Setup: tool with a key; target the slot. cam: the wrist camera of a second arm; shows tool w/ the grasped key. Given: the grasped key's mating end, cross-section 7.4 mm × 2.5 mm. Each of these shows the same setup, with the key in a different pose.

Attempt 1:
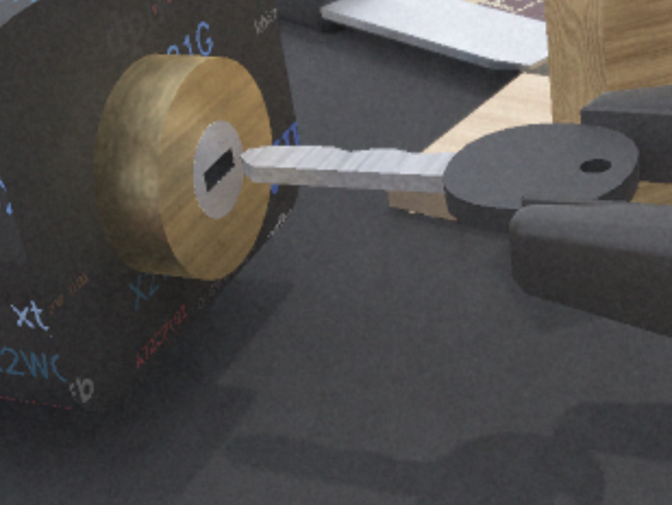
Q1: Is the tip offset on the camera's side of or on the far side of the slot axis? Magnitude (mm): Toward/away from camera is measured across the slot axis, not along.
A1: 3 mm to the far side
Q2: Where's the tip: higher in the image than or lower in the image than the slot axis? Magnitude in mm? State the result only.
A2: 1 mm higher
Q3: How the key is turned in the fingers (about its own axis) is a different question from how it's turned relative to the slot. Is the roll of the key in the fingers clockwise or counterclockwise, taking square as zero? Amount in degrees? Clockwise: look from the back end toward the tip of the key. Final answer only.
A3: 0°
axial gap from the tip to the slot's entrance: 2 mm

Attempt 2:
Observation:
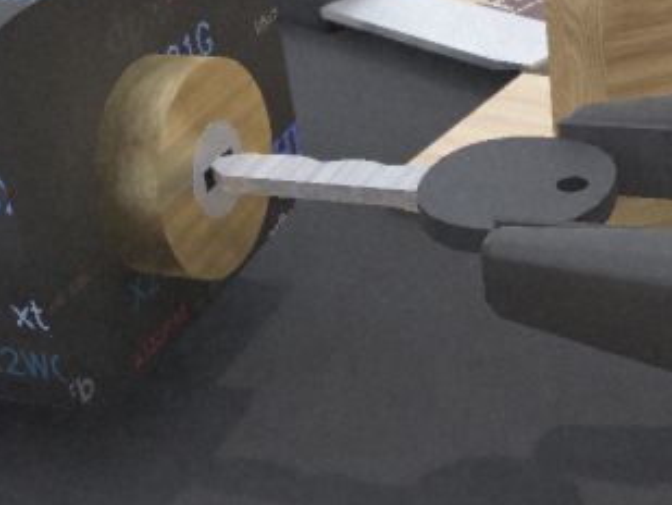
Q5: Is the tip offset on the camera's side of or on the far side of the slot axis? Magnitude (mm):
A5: 2 mm to the camera's side
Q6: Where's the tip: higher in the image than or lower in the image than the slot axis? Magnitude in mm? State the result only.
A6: 0 mm
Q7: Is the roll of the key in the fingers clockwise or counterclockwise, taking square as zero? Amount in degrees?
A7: 0°
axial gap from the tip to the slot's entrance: 1 mm

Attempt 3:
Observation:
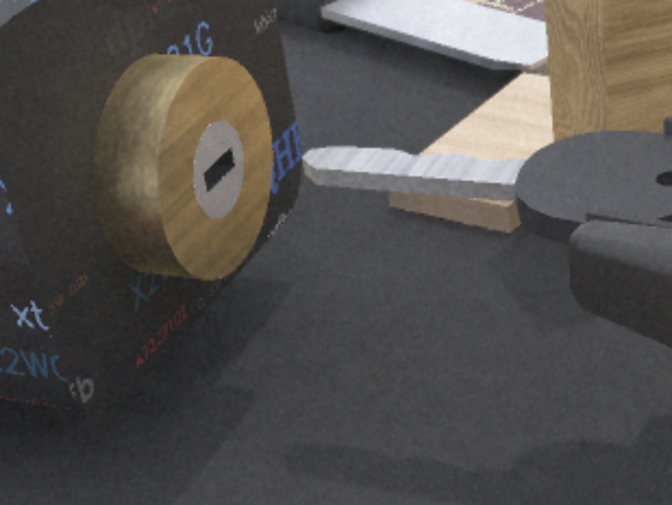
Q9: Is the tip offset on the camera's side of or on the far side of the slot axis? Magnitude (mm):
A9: 3 mm to the far side
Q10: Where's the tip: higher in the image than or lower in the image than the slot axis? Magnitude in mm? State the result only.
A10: 2 mm higher
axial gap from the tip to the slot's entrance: 12 mm

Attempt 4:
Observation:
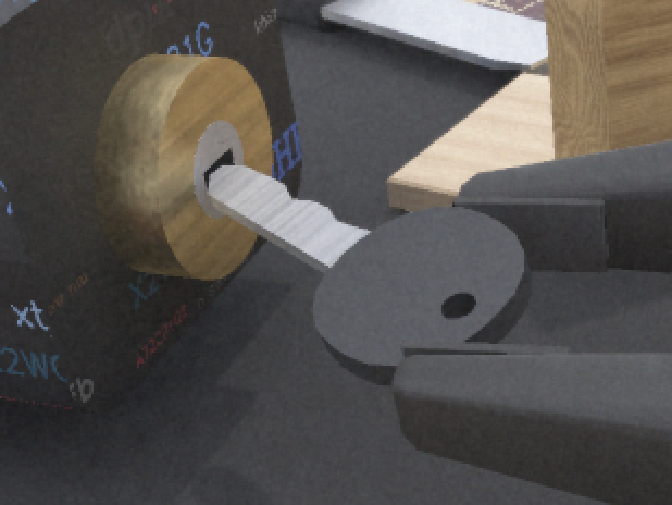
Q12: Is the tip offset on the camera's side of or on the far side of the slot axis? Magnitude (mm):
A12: 2 mm to the camera's side
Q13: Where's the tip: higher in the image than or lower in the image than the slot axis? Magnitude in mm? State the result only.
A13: 1 mm lower
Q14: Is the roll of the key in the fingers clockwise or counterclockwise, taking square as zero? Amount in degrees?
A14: 8° counterclockwise
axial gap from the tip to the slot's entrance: 2 mm

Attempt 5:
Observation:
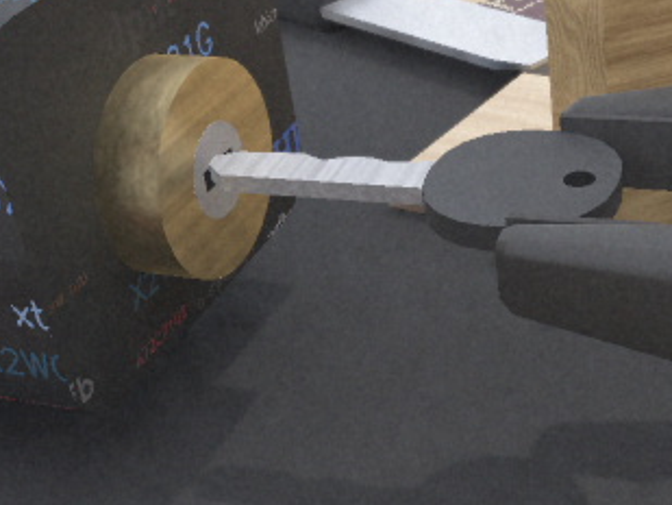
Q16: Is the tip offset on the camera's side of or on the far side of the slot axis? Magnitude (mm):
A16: 4 mm to the camera's side
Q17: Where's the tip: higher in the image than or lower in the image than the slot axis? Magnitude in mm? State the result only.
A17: 0 mm
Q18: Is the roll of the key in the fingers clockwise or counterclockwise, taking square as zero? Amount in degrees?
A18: 0°
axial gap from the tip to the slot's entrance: 2 mm

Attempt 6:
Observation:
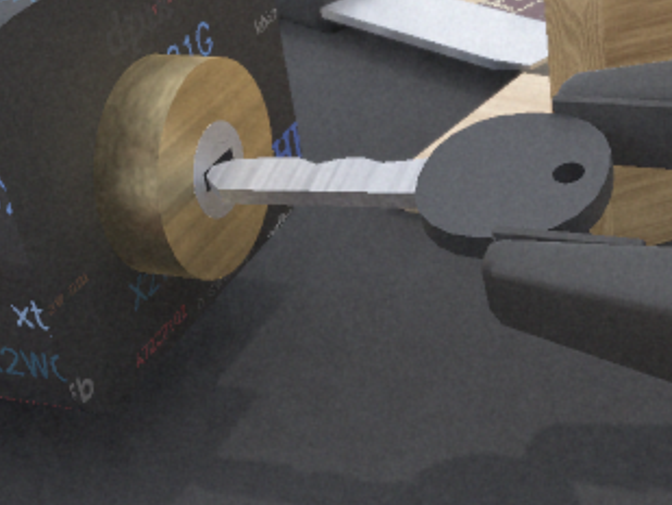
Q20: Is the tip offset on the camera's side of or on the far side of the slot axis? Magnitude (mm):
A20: 2 mm to the camera's side
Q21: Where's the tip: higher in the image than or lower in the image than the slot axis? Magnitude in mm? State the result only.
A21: 1 mm lower
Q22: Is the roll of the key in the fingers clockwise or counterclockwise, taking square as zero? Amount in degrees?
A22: 0°
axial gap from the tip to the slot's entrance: 0 mm

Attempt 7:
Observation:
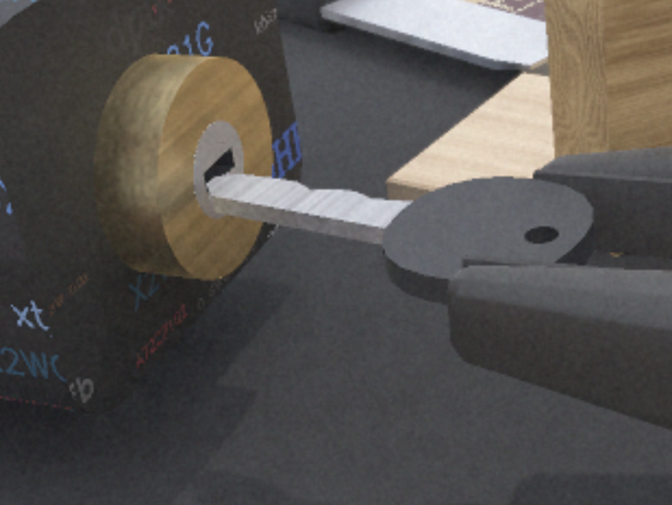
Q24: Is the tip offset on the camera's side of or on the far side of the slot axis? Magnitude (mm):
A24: 4 mm to the camera's side
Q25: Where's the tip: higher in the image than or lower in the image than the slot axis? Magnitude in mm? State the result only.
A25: 3 mm lower
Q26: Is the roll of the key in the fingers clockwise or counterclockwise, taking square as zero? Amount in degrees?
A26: 6° counterclockwise
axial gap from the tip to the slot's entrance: 2 mm

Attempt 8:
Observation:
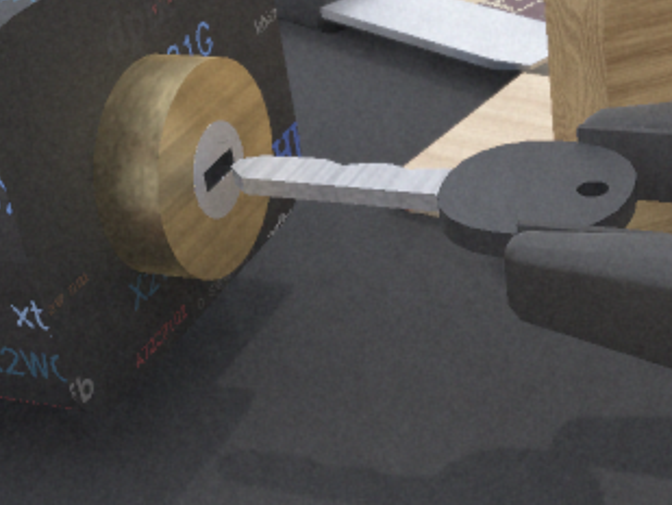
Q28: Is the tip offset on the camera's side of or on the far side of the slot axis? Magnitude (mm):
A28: 0 mm
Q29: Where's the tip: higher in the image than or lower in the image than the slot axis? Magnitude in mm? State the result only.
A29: 0 mm
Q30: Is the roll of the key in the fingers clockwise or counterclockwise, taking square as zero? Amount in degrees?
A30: 0°
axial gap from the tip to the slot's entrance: 3 mm
